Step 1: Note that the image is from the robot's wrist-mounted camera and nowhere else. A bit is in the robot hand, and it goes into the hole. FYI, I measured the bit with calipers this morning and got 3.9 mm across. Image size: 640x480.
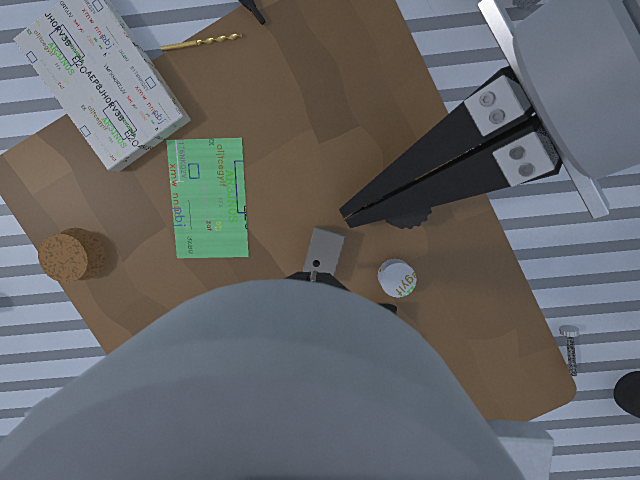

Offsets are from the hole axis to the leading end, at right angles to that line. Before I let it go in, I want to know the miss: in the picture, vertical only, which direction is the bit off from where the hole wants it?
Down

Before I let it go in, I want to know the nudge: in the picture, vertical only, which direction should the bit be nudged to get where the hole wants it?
Up

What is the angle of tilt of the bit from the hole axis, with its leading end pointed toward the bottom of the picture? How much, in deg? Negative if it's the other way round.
+1

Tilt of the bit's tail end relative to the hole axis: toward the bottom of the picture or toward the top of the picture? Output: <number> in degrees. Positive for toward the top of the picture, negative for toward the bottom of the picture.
+1

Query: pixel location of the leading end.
(315, 273)

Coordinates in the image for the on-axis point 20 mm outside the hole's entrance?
(315, 270)

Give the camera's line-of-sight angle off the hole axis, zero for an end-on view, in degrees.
13°

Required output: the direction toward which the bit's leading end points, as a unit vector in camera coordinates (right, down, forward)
[0.02, -0.13, 0.99]

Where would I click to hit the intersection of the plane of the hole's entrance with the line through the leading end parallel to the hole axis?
(315, 268)
